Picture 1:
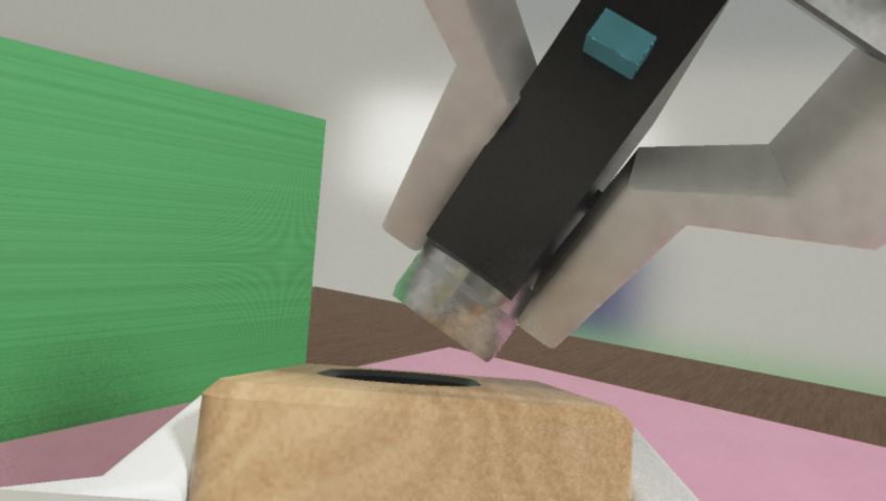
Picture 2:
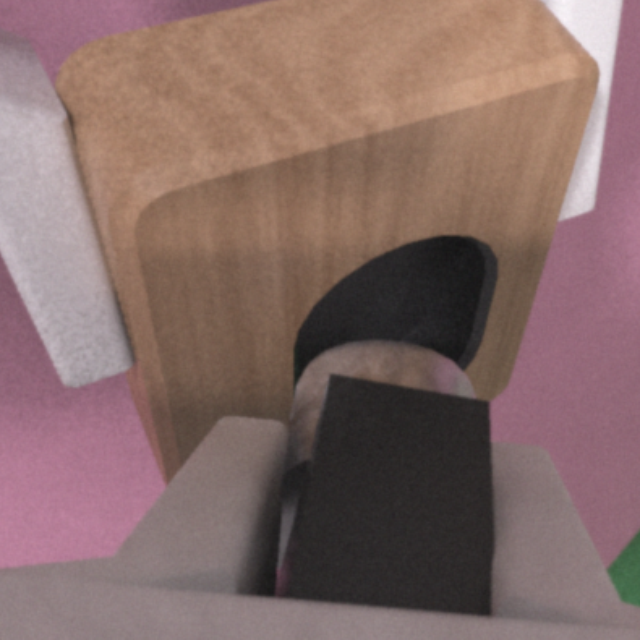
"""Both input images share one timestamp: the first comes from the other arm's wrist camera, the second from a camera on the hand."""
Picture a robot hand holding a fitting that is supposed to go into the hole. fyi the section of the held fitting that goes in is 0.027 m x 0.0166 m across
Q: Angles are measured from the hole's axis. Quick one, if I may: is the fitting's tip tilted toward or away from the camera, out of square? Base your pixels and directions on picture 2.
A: Away

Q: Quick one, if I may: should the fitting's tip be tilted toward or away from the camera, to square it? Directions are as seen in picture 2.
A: Toward

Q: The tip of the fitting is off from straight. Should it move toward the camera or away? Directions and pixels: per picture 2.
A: toward

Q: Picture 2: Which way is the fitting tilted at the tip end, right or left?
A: Right

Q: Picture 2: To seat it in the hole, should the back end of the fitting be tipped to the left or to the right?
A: right

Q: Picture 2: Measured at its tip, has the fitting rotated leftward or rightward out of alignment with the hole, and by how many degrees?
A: Rightward, 28°

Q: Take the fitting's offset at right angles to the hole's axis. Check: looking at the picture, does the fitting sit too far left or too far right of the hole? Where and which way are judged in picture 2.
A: Too far left

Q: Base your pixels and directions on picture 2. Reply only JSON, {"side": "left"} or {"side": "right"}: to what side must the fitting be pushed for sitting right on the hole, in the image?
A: {"side": "right"}

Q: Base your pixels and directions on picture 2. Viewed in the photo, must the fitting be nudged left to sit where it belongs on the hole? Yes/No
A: No

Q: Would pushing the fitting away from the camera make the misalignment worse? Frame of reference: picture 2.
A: No

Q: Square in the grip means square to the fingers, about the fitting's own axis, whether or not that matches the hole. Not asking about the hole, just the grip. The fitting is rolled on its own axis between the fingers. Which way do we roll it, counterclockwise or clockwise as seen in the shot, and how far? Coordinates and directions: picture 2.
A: Counterclockwise, 8°

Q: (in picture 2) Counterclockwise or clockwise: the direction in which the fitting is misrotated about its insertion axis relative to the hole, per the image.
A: clockwise
